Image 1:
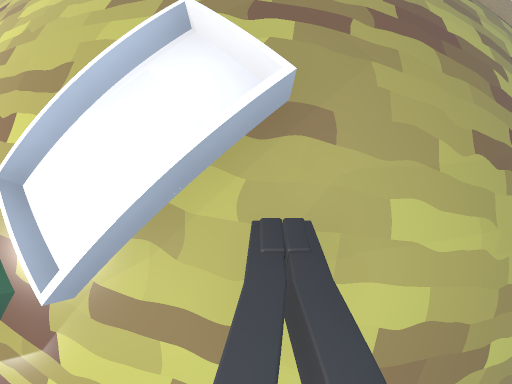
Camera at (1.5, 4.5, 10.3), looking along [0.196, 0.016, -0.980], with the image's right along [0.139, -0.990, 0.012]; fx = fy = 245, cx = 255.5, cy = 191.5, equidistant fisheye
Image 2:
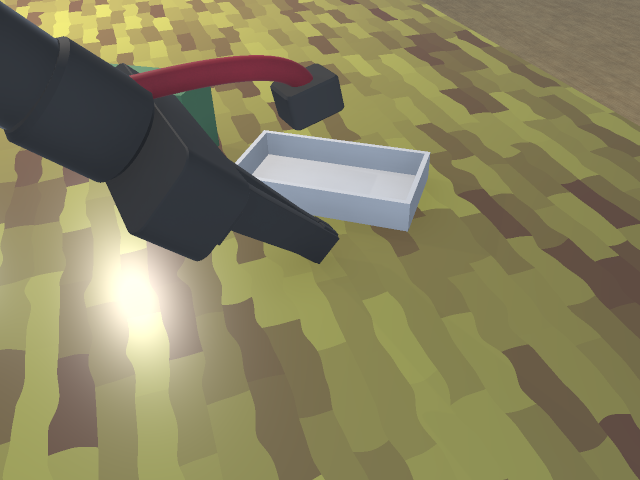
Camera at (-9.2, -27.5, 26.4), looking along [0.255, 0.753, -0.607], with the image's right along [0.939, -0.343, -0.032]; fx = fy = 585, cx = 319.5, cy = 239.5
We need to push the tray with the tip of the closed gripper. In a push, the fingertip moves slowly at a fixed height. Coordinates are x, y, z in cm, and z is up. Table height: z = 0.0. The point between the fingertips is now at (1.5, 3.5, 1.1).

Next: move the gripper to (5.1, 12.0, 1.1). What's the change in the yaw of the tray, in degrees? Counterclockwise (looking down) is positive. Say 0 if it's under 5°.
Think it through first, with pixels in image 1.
The push goes from (279, 244) to (107, 135).
In image 1, it goes mostly left.
The center of mass is at (117, 137).
The push's line passes through the center of mass.
Pushing left, through the center of mass, slides it with almost no turn.
Answer: 0

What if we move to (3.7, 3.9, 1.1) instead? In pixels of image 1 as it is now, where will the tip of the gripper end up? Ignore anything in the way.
(276, 186)

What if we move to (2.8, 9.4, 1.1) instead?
(140, 188)

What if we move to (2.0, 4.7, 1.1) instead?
(250, 226)
